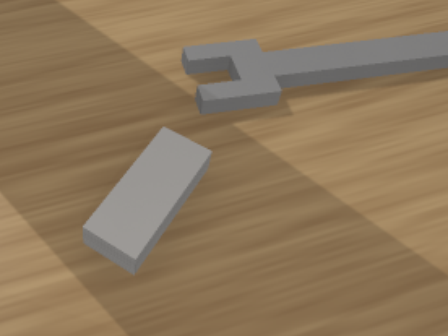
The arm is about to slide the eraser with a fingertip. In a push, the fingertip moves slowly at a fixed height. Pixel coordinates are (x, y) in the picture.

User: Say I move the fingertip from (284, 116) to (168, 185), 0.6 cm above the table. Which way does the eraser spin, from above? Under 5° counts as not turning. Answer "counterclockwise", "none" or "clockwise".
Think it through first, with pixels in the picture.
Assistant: In the picture, it goes mostly left.
The center of mass is at (149, 195).
The push's line passes through the center of mass.
Pushing left, through the center of mass, slides it with almost no turn.
Answer: none
